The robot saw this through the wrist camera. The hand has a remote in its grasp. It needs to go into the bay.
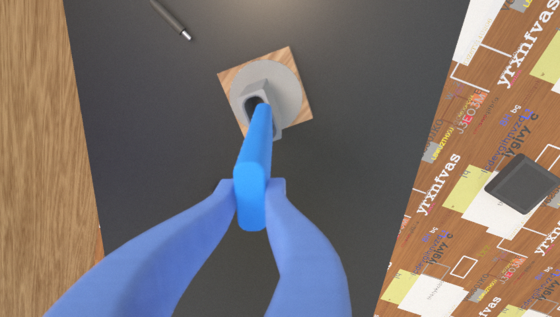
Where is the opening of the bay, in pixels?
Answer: (259, 118)
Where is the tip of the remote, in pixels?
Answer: (264, 123)
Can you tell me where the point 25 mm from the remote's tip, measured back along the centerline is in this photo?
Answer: (262, 132)
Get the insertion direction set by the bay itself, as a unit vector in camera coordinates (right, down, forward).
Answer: [-0.02, -0.36, 0.93]
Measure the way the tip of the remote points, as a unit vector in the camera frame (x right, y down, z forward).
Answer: [-0.02, -0.36, 0.93]
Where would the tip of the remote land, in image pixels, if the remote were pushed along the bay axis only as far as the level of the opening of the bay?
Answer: (264, 122)
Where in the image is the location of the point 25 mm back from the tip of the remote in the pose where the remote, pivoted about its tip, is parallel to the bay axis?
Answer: (262, 132)
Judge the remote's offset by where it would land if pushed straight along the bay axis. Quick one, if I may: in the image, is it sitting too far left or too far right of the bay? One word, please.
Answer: right
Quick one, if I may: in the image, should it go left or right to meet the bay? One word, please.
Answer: left
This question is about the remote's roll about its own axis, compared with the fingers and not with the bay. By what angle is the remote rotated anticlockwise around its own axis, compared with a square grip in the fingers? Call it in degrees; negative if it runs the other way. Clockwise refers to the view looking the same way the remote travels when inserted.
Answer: 0
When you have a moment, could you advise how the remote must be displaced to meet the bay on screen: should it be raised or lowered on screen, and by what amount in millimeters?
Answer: Raised, 3 mm
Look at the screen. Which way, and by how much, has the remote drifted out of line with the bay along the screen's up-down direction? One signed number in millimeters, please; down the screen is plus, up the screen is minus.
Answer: +3 mm
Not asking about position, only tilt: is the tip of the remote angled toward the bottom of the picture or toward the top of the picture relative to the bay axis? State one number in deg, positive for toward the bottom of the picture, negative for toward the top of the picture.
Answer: 0
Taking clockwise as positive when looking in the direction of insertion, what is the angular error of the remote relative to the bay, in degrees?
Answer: 18°
